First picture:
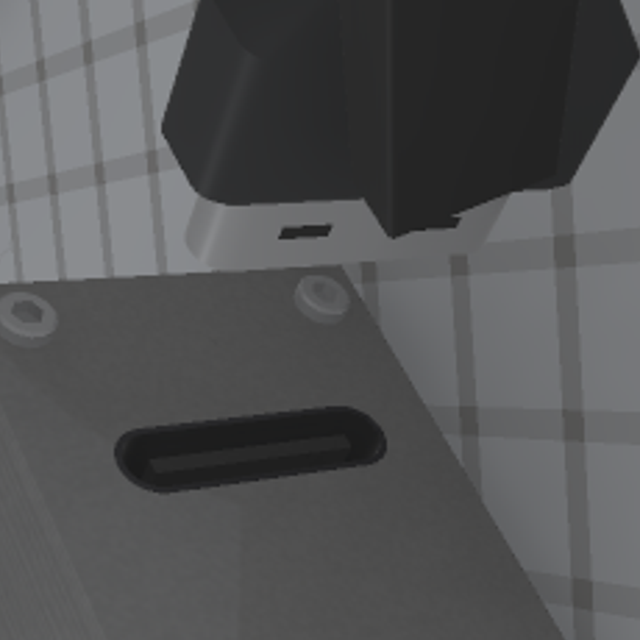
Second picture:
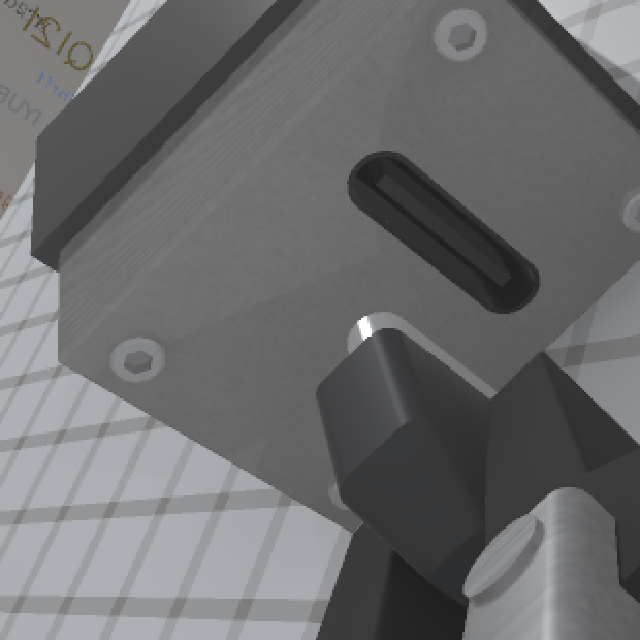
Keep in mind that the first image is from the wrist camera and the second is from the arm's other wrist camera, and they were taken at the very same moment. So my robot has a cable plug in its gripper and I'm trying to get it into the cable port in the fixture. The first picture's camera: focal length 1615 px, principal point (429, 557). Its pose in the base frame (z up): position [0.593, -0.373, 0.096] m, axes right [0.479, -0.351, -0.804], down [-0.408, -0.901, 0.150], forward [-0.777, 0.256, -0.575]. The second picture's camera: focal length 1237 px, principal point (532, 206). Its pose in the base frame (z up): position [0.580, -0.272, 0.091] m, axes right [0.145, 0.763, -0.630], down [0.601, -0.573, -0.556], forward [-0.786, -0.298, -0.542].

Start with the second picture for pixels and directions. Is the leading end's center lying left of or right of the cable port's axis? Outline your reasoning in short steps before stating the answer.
Leading end at (461, 400), cable port at (448, 236)
Gap along the axis ≈ 29.7 mm
Pushed straight in, it lands at (387, 234)
Its miss has a component of 53.6 px left
Scale that way ≈ 9.39 px/mm
Offset = 53.6 / 9.39 = 5.7 mm
Answer: left

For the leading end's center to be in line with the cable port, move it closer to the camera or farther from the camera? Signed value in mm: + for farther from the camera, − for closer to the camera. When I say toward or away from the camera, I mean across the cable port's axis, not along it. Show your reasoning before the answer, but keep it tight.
The second picture: leading end at (461, 400), cable port at (448, 236)
The first picture: leading end at (341, 239), cable port at (257, 447)
Let g be the gap along the axis, d the offset away from the second picture's camera, and s the offset to the right in the second picture
s ≈ -5.7 mm
In the second picture it looks 13.0 mm out along the axis: 0.54 g + 0.84 d + 0.03 s = 13.0
In the first picture it looks -1.2 mm across the axis (right is positive): 0.93 d - 0.37 s = -1.2
Solving: g = 29.9 mm, d = -3.6 mm
Answer: 3.6

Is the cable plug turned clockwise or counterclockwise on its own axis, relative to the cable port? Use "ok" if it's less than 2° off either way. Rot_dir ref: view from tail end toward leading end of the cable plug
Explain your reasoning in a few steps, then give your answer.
Across its leading end, its midline runs from (439, 421) to (483, 380)
Matched to the cable port, that would run from (440, 421) to (483, 380)
So it's rolled about 1° clockwise
Answer: ok
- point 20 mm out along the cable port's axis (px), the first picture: (333, 290)
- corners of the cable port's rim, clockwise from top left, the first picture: (113, 437), (361, 408), (389, 456), (139, 491)
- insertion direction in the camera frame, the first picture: [-0.39, 0.60, 0.70]
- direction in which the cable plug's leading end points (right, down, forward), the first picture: [-0.36, 0.59, 0.72]
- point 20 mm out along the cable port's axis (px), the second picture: (502, 338)
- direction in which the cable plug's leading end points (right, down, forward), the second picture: [-0.29, -0.44, 0.85]
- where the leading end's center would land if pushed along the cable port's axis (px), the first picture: (222, 488)

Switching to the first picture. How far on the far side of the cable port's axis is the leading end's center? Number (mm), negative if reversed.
-6.6

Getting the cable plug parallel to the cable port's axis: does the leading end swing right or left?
left

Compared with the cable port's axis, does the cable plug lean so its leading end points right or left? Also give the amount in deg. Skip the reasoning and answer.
right, 2°
